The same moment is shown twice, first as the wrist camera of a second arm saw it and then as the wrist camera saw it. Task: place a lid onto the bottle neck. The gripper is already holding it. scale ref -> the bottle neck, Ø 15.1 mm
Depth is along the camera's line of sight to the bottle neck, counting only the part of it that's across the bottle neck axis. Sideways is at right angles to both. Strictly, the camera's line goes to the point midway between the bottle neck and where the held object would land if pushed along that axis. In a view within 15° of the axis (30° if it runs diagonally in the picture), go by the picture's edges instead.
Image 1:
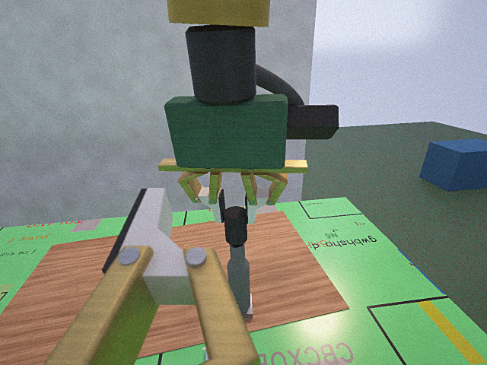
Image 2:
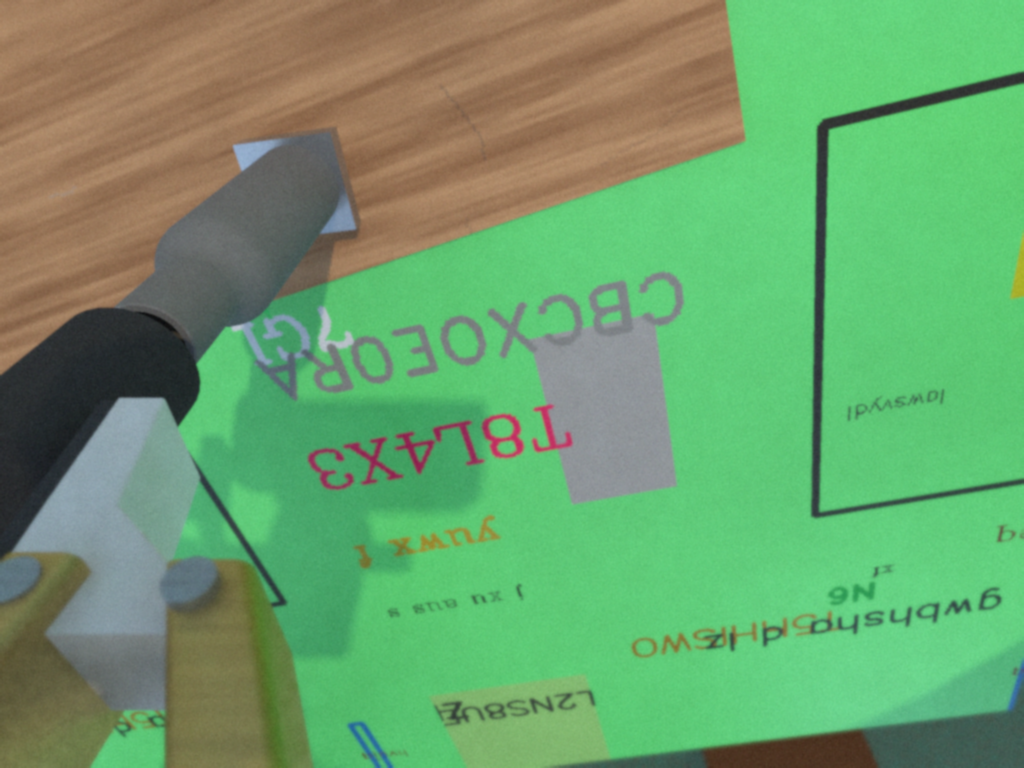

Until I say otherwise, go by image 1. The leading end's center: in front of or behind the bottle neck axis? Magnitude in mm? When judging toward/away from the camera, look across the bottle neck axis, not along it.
In front, 1 mm

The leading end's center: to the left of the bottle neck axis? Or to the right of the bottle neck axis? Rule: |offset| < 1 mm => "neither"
neither

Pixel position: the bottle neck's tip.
(236, 242)

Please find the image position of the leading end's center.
(236, 238)

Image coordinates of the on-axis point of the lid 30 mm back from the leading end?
(235, 212)

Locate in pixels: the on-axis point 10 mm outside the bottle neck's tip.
(236, 234)

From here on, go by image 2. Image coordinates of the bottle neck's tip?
(148, 345)

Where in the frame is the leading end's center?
(130, 368)

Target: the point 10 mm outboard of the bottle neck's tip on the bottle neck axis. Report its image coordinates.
(117, 378)

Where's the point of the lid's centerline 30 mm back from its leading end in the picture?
(5, 501)

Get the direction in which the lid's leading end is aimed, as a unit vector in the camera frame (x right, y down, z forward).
[0.00, -0.54, 0.84]

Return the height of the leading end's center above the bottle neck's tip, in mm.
6 mm

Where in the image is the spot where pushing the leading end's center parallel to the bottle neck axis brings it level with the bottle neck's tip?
(148, 348)

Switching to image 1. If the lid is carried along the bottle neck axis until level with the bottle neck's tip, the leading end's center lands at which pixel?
(236, 243)
